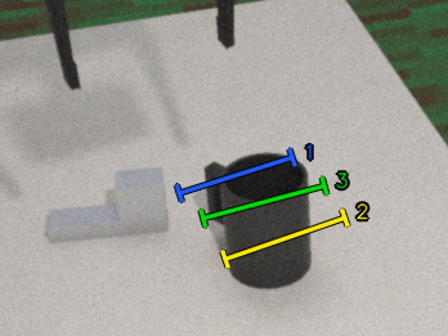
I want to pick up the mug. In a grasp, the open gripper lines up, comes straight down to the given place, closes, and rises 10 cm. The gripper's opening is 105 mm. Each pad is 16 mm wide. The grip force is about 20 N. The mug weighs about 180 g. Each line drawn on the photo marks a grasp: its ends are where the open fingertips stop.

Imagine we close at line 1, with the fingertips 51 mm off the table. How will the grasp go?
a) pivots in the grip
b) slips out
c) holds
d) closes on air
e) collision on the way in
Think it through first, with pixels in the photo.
Open fingertips: (179, 193) and (292, 157)
Way in: clear.
The fingers overlap it by 23 mm from their tips.
Width at the pads: 12 mm
Once gripped, the pads press on it head-on.
Weight: about 180 g
Center of mass: (261, 223), 54 mm horizontally from the middle of where it's gripped
The pads can hold that.
Answer: c
